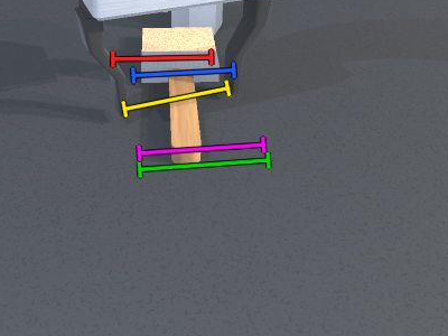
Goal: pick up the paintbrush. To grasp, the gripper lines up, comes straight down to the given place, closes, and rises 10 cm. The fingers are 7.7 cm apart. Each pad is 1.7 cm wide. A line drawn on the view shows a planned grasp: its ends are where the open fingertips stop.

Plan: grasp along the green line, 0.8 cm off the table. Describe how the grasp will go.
The fingers miss it, and close on air.
